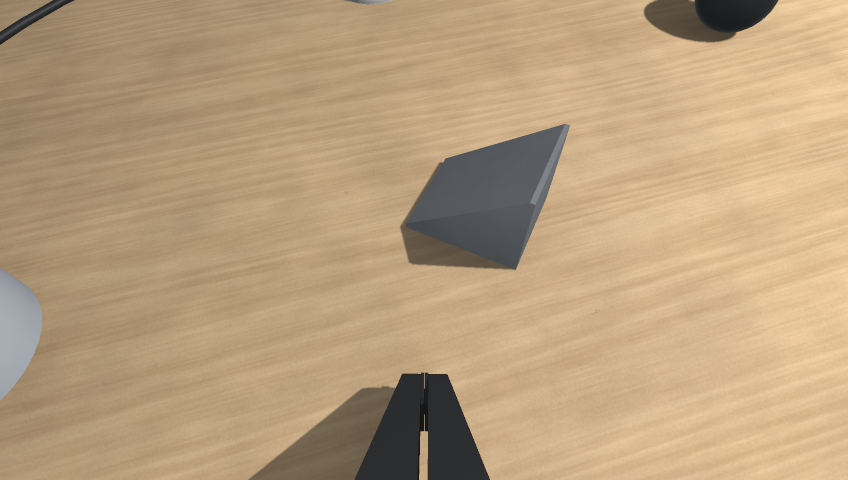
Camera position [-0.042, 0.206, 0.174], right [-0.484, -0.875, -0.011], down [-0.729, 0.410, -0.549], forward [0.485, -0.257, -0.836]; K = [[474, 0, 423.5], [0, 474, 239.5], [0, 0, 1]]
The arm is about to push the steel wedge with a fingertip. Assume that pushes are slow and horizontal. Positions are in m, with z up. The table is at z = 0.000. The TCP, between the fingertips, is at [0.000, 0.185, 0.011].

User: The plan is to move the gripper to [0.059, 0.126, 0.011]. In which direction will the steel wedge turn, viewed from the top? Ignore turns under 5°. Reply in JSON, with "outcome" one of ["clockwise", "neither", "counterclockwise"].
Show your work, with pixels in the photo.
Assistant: The push goes from [424, 384] to [477, 200].
In the photo, it goes mostly up.
The center of mass is at [497, 196]. Projected to the push's height, it's at [496, 202].
The push's line passes left of the center of mass.
Pushing up, left of the center of mass, turns it clockwise.
Answer: {"outcome": "clockwise"}

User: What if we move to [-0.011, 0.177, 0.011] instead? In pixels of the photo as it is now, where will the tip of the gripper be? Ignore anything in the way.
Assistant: [460, 404]

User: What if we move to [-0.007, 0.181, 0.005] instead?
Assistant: [445, 403]

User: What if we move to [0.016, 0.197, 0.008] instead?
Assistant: [372, 365]

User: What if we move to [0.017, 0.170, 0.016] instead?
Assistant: [438, 320]
